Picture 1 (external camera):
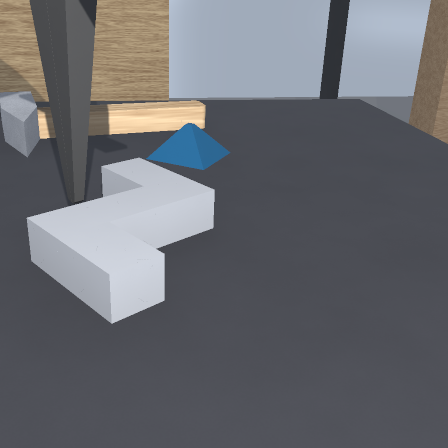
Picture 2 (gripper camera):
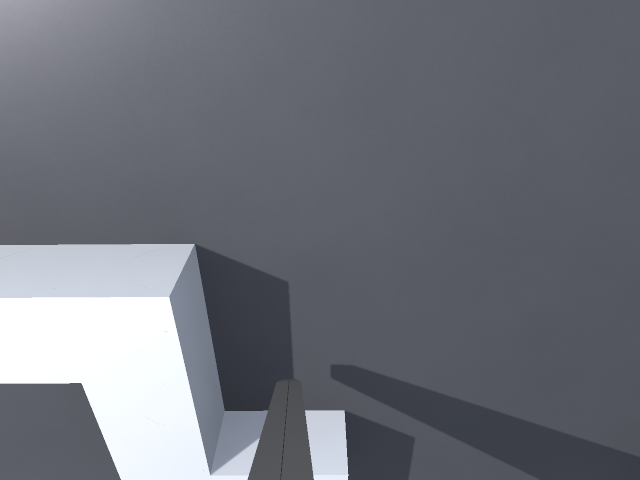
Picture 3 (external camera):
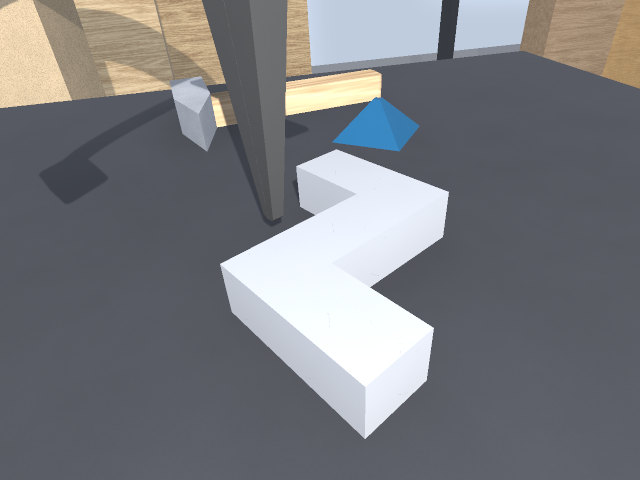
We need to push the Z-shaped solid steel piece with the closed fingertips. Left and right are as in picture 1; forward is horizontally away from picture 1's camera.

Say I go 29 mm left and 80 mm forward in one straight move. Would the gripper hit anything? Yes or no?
No
